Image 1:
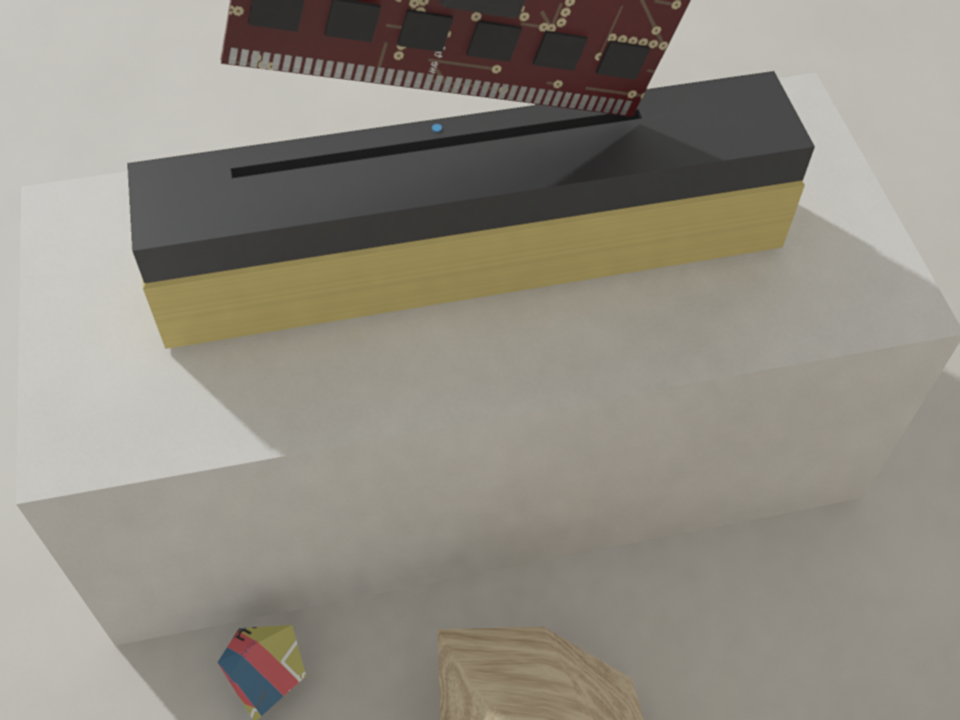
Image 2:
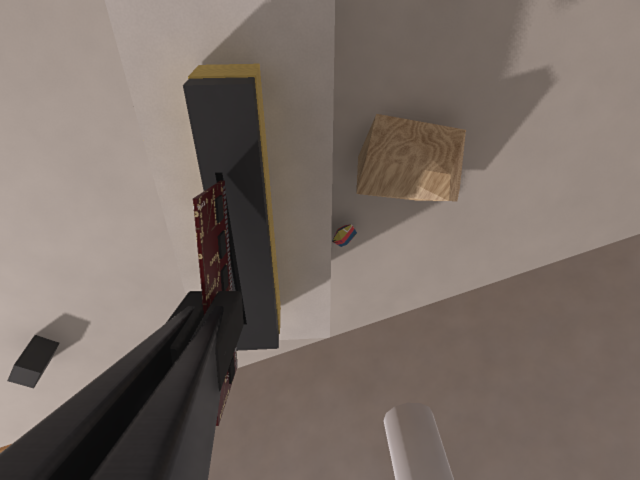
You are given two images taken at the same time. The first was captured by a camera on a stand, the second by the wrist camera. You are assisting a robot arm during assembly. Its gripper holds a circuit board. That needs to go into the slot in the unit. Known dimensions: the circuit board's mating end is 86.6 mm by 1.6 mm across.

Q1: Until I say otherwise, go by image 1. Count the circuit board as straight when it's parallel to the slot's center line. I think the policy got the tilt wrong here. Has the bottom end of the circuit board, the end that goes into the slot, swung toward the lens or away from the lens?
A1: toward

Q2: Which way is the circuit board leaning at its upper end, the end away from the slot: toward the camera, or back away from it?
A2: Back away from it

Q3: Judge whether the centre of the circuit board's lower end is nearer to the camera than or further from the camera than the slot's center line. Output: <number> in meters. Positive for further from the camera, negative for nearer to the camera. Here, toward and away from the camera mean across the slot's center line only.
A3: -0.0004

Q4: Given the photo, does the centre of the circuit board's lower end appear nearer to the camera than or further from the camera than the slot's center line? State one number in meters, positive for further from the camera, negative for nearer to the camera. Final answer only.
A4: -0.0004

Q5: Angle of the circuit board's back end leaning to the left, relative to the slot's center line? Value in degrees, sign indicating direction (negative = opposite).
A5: -17

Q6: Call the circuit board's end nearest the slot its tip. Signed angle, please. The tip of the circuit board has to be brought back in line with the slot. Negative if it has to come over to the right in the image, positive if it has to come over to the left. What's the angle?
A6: -17°

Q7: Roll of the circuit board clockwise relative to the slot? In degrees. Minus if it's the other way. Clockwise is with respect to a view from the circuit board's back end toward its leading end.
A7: 1
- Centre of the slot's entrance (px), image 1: (440, 142)
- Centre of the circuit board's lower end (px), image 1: (440, 90)
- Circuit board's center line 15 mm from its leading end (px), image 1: (461, 26)
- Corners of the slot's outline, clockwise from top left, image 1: (234, 167), (635, 109), (639, 119), (235, 178)
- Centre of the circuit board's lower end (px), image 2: (229, 280)
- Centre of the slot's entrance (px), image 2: (233, 259)
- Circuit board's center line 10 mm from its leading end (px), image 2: (224, 289)
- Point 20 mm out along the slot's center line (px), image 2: (227, 288)
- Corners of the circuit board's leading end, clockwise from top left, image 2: (221, 185), (225, 185), (237, 362), (234, 362)
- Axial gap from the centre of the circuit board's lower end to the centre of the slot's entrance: 0.0148 m
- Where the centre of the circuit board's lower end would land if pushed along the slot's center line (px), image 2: (234, 259)
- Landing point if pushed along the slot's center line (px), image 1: (441, 144)
